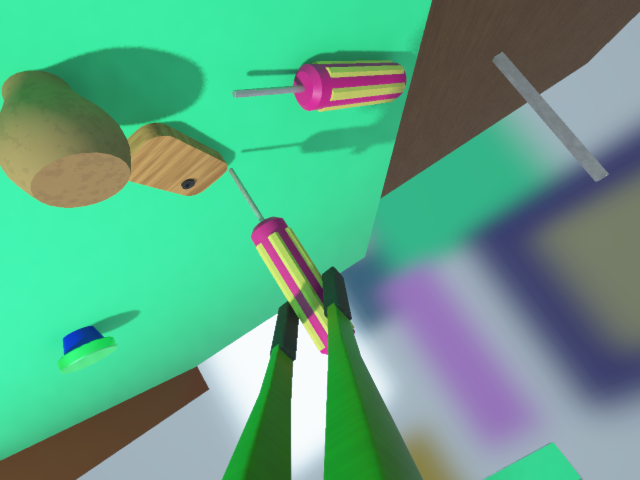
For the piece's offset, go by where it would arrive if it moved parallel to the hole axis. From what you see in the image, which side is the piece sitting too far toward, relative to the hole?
The right
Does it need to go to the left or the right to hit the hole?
left
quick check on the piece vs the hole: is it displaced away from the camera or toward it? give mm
away from the camera, 1.7 mm
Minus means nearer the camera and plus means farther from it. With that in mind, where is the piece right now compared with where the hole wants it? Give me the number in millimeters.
+1.7 mm
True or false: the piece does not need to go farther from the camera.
True
